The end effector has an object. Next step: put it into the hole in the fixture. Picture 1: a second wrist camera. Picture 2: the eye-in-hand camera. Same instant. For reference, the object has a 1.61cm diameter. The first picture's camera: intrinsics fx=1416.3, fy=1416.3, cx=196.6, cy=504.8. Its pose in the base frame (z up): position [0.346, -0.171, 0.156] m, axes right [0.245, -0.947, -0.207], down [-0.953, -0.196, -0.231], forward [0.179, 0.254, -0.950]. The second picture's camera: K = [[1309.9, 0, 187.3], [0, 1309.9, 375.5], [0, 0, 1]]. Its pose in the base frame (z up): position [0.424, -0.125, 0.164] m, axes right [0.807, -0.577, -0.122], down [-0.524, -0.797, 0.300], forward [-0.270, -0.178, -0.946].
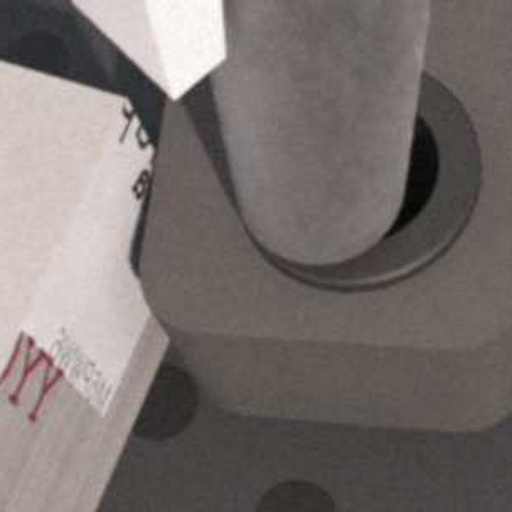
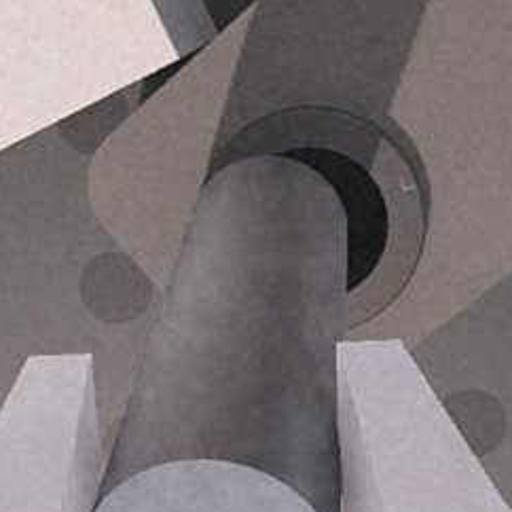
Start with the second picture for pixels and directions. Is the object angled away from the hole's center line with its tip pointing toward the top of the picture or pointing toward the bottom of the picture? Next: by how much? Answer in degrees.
Up, 10°

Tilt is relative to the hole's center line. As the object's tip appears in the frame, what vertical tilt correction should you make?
Tip tilted down

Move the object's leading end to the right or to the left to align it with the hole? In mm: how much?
Right, 4.1 mm
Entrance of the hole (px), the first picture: (354, 167)
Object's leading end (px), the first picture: (319, 182)
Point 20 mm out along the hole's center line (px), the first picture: (330, 58)
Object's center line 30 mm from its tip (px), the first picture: (314, 44)
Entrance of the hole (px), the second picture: (309, 226)
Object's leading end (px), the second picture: (267, 232)
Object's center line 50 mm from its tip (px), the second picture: (222, 494)
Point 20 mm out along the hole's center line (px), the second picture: (301, 269)
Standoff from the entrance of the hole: 3.1 mm
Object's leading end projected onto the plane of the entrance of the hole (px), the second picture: (269, 226)
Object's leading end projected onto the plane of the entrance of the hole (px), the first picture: (323, 196)

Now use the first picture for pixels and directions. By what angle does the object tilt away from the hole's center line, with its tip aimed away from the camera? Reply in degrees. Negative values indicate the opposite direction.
8

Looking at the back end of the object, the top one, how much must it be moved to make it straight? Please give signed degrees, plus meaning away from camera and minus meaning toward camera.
+8°
